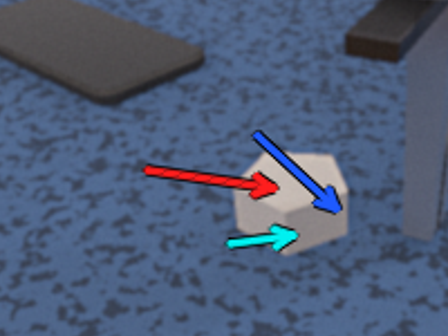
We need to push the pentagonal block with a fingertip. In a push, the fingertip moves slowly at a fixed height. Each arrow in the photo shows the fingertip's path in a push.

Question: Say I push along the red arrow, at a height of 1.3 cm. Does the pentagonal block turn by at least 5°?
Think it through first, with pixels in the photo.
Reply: The push goes from [147, 170] to [273, 188].
In the photo, it goes mostly right.
The center of mass is at [293, 200]. Projected to the push's height, it's at [293, 190].
The push's line passes through the center of mass.
Pushing right, through the center of mass, slides it with almost no turn.
Answer: No
